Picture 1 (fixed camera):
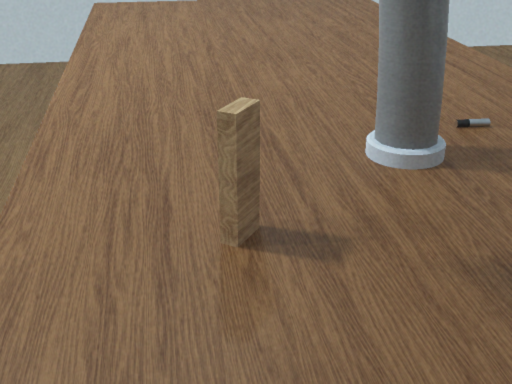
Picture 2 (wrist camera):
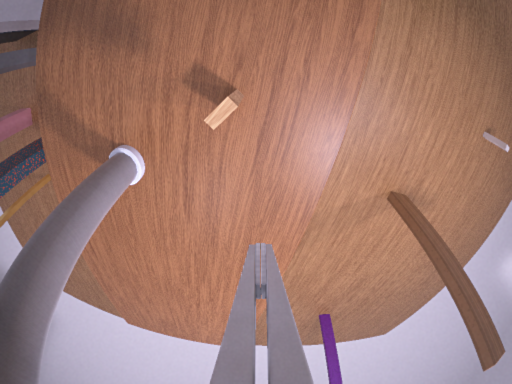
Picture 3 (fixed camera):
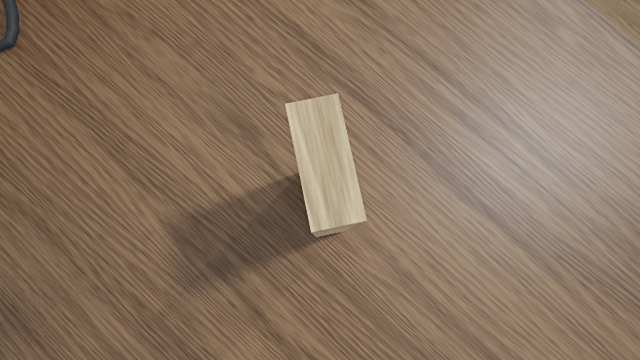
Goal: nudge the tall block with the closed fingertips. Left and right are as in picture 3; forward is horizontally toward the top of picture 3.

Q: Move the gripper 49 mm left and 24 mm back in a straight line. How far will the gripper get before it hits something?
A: All the way
